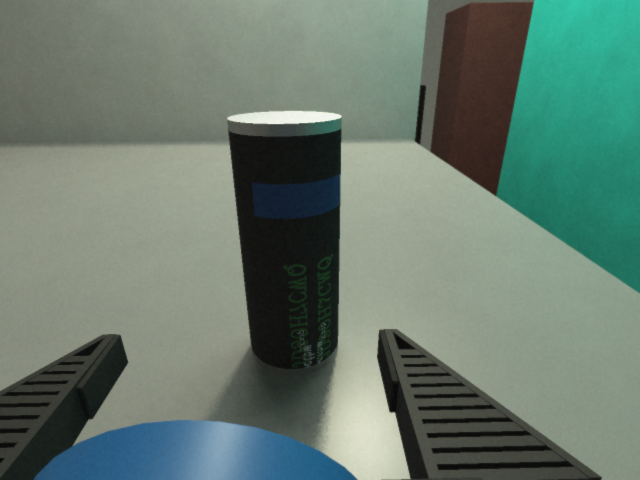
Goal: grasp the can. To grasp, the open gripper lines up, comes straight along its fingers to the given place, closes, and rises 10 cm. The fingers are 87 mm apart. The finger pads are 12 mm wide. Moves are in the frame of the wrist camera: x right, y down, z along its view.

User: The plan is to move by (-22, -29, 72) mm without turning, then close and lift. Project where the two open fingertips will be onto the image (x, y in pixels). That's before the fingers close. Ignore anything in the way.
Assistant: (153, 254) and (316, 251)

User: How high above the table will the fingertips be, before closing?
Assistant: 65 mm

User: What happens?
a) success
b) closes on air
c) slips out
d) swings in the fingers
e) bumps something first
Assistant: e

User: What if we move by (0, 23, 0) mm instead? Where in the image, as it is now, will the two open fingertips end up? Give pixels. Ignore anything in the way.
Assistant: (125, 414) and (377, 409)
